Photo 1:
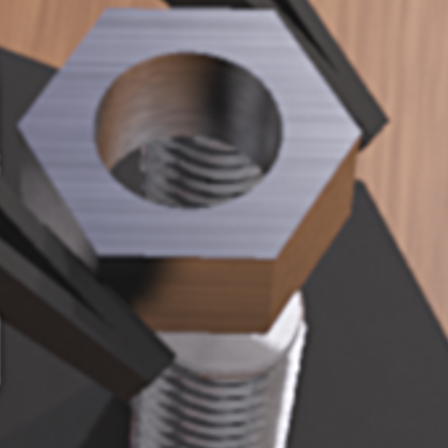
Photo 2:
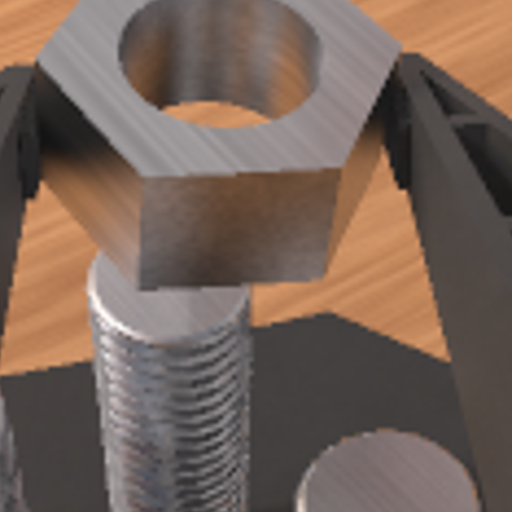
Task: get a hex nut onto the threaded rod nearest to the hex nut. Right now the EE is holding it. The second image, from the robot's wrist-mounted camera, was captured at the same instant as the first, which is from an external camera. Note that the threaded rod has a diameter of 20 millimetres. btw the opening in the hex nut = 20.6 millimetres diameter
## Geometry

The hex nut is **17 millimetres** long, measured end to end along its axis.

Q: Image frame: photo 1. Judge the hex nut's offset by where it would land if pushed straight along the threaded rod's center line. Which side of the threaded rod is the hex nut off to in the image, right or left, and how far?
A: Left, 6 mm
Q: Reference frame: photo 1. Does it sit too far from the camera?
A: No.
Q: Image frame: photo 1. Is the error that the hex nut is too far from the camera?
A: No
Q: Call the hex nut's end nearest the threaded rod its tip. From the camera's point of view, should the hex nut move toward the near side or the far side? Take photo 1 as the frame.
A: Toward the far side.
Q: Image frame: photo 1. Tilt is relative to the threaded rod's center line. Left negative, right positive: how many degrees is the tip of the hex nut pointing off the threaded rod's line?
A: 1.8°
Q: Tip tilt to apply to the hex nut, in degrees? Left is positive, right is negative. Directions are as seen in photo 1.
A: +1.8°
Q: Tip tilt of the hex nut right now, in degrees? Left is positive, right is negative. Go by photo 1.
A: -1.8°
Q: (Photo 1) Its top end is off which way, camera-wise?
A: Toward the camera.
